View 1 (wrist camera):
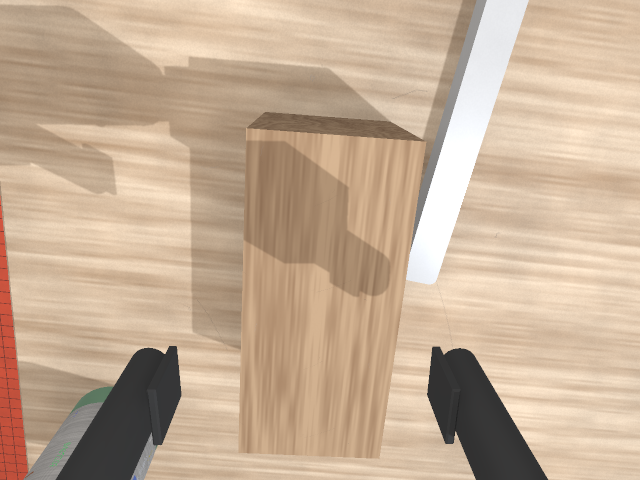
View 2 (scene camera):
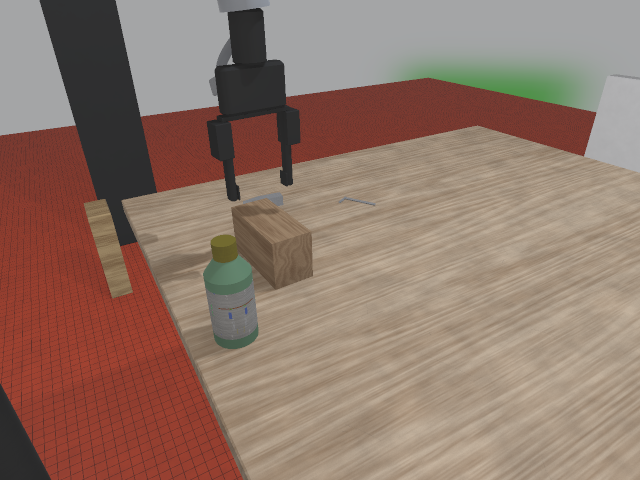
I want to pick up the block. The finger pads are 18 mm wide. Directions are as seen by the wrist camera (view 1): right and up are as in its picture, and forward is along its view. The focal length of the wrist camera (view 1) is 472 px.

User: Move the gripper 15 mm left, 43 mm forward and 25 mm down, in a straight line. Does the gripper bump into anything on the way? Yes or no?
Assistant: No

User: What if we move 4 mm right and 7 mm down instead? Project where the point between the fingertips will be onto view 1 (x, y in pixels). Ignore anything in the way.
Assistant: (317, 394)

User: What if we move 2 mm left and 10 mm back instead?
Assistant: (297, 379)

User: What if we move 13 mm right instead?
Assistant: (347, 370)

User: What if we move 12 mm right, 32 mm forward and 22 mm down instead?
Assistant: (341, 406)
